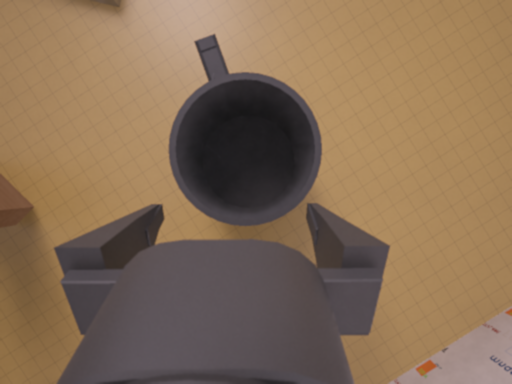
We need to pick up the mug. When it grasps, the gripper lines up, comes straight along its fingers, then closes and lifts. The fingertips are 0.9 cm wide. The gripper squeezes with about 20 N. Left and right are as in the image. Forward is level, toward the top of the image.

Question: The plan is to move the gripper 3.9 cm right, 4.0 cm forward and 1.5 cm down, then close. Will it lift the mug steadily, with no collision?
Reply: Yes
